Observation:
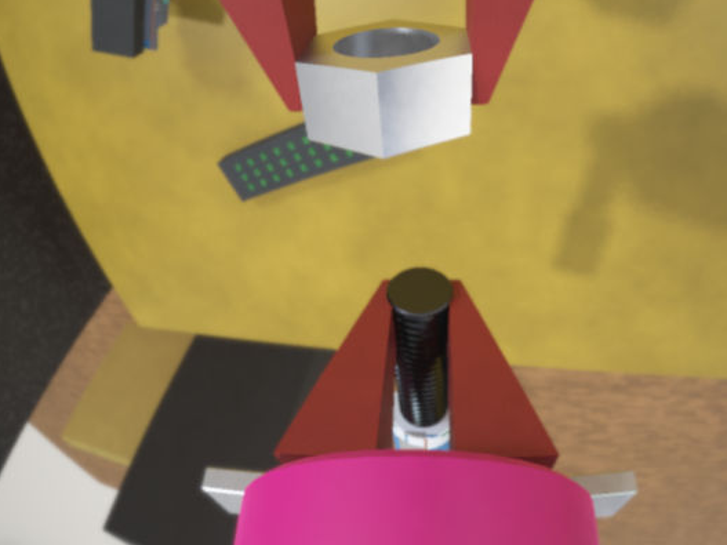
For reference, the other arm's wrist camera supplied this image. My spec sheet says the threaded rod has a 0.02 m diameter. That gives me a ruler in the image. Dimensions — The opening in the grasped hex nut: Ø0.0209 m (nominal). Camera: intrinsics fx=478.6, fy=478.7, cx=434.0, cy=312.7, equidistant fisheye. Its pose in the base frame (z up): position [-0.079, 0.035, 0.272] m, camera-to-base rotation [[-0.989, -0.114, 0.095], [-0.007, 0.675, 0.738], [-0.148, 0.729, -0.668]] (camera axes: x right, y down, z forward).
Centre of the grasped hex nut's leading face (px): [391, 116]
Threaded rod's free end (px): [419, 289]
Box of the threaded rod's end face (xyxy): [388, 267, 451, 313]
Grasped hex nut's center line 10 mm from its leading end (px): [388, 73]
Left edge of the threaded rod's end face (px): [388, 291]
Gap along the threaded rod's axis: 53.8 mm
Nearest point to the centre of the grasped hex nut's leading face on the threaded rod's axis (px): [414, 117]
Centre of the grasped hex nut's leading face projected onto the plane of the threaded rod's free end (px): [402, 287]
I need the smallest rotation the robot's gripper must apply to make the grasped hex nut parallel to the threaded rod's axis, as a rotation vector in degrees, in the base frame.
[-1, 0, -1]
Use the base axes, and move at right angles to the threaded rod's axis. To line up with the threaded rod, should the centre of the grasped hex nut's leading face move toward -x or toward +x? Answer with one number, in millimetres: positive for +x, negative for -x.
-5.0
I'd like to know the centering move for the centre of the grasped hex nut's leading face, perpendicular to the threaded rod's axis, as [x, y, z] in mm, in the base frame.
[-5.0, 0.0, -0.2]
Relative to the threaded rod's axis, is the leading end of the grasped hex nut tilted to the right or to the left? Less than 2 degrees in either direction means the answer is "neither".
neither
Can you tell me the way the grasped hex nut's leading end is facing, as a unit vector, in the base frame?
[-0.02, 1.00, -0.03]
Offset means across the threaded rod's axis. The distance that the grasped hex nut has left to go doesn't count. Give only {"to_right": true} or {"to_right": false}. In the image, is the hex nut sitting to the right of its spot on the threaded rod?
{"to_right": false}
